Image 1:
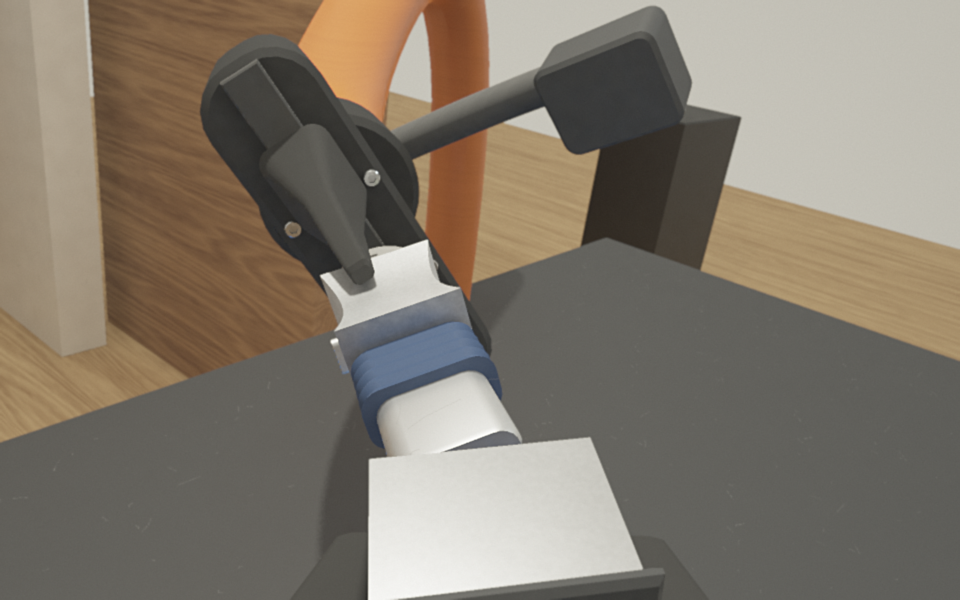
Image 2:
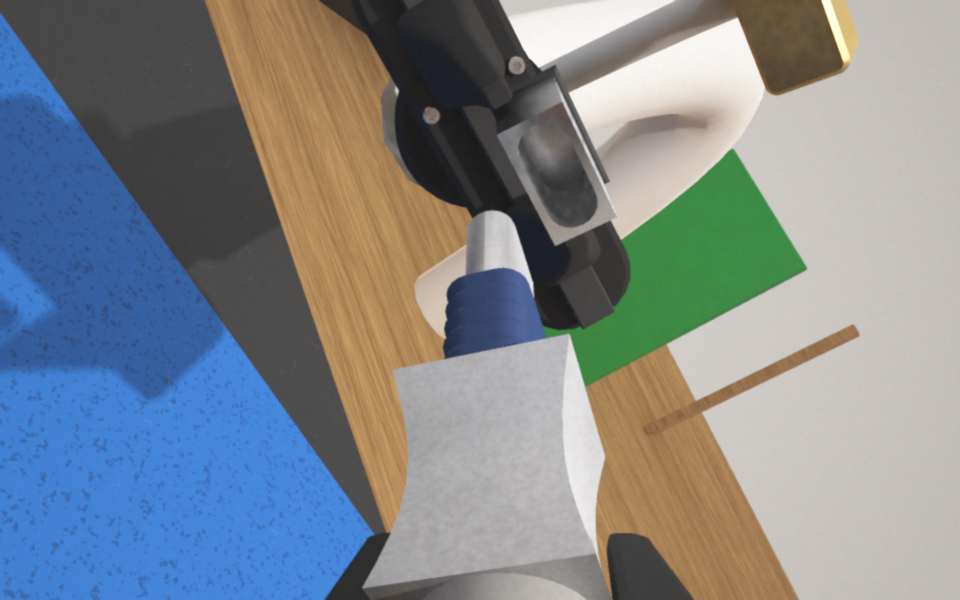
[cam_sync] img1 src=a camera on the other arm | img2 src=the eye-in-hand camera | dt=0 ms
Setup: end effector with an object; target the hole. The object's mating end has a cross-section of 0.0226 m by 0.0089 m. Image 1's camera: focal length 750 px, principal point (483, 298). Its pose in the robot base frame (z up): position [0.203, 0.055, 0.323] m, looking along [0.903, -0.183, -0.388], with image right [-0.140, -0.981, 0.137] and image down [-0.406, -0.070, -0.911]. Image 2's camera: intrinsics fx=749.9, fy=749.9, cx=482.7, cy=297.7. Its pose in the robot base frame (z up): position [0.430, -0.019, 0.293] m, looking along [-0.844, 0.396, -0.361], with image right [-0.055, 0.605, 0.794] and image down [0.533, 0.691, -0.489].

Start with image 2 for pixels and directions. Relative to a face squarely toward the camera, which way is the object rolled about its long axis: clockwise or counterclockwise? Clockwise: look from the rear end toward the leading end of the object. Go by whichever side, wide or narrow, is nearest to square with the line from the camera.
Counterclockwise
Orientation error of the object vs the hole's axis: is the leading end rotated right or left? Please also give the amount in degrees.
Right, 2°
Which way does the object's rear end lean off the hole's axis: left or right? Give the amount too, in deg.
Left, 2°
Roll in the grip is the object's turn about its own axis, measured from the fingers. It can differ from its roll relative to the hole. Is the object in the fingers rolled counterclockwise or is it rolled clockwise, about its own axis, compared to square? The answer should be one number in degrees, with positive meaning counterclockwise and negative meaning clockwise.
16
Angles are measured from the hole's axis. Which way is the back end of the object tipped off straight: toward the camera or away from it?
The back end is tipped away from the camera.
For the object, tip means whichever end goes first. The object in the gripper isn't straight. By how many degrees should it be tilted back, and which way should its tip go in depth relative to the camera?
10°, tip away from the camera
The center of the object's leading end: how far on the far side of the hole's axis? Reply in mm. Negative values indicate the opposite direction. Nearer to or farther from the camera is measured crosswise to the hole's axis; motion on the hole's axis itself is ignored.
5
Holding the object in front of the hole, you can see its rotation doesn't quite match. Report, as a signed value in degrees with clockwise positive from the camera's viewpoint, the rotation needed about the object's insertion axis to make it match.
-12 degrees
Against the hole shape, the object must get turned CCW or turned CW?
CCW
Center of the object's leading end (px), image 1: (461, 466)
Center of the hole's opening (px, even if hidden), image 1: (482, 492)
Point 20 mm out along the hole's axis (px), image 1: (465, 402)
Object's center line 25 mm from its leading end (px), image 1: (429, 393)
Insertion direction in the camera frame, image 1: [0.13, 0.47, -0.87]
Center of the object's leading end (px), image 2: (501, 256)
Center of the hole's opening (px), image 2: (558, 177)
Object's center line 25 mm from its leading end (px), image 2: (503, 348)
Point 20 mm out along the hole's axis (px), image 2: (568, 215)
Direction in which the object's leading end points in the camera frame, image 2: [0.01, -0.64, 0.77]
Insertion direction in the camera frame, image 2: [0.00, -0.50, 0.87]
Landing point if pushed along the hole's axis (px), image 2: (498, 210)
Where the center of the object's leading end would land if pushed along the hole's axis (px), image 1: (478, 570)
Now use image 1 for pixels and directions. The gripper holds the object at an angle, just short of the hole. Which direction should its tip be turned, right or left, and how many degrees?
Left, 9 degrees
